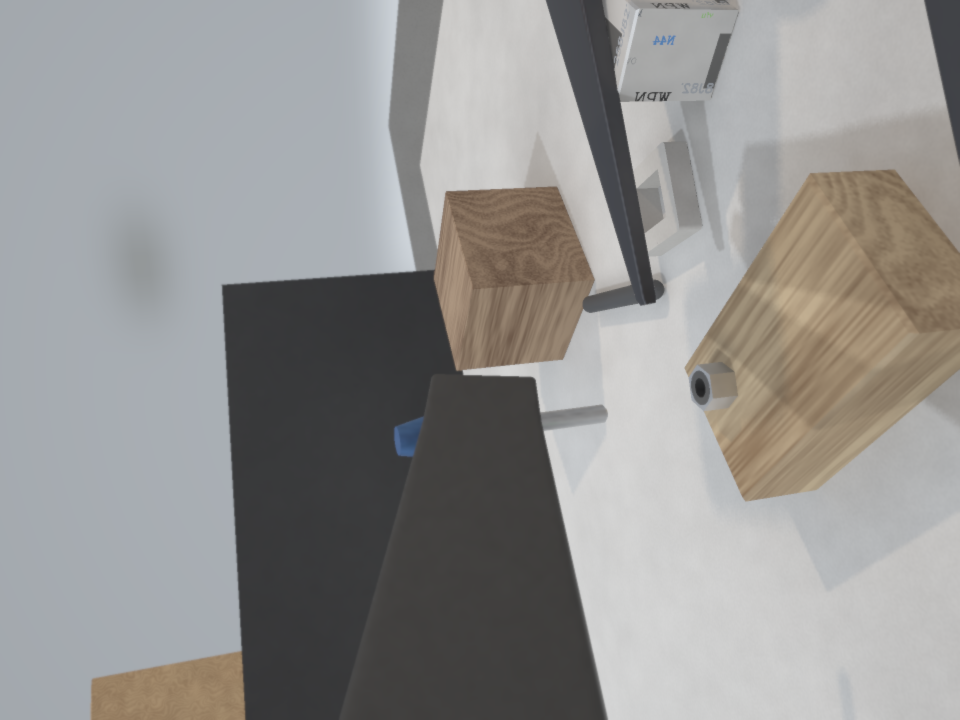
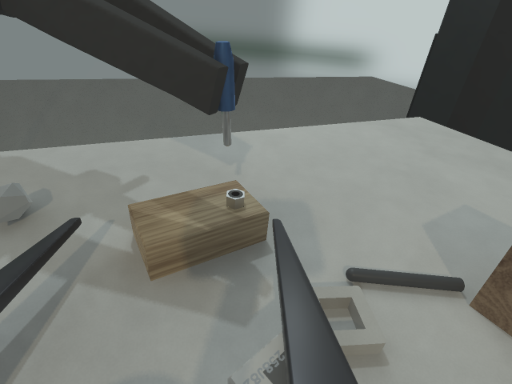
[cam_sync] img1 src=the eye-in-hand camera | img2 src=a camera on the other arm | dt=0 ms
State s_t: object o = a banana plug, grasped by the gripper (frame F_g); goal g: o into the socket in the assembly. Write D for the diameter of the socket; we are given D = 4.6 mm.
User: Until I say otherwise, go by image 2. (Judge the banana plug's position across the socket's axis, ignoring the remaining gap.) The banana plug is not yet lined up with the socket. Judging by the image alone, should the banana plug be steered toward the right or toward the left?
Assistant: Toward the right

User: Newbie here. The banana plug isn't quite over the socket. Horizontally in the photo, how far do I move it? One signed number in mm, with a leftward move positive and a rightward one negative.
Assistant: -4.8 mm

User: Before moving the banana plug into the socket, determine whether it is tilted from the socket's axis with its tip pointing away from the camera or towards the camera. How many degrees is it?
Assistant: 0°

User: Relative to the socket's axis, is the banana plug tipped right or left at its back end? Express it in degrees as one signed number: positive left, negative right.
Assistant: 4

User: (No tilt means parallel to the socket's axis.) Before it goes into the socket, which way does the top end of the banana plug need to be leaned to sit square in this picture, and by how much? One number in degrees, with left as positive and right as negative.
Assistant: -4°

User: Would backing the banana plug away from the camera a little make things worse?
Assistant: Yes

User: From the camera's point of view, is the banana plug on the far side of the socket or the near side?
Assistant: The far side

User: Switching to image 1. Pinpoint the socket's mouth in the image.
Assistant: (700, 387)

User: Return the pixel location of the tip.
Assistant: (604, 413)

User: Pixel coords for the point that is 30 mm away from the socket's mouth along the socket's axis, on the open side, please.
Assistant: (579, 402)

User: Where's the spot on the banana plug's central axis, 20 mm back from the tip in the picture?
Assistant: (518, 424)

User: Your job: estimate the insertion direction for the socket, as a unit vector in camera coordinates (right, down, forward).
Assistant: [0.97, -0.10, 0.24]

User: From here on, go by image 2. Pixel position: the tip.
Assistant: (227, 145)

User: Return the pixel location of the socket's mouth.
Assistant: (235, 193)

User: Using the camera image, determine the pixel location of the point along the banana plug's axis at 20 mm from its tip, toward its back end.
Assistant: (225, 104)

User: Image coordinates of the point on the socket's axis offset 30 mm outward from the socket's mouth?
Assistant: (237, 141)

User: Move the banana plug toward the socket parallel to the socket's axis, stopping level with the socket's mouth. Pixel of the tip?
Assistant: (226, 190)

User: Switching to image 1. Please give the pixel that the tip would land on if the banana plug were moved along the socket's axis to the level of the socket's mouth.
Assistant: (713, 399)

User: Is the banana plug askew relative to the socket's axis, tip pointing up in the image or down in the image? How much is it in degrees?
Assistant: 0°

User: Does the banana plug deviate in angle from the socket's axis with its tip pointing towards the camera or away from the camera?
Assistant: away

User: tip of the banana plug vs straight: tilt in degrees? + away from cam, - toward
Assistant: +4°
